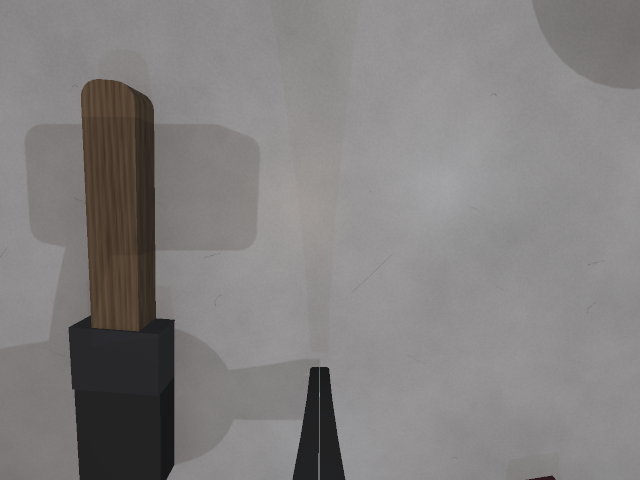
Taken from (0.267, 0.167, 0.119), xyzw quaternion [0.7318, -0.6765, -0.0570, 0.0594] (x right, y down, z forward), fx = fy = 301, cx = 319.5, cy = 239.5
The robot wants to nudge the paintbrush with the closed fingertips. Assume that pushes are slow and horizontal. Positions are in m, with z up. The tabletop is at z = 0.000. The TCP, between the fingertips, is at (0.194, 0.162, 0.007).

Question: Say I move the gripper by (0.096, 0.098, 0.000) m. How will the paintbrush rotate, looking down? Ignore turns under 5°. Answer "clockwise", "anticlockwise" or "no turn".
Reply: anticlockwise

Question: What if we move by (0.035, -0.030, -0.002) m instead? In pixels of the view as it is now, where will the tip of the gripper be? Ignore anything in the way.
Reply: (402, 293)
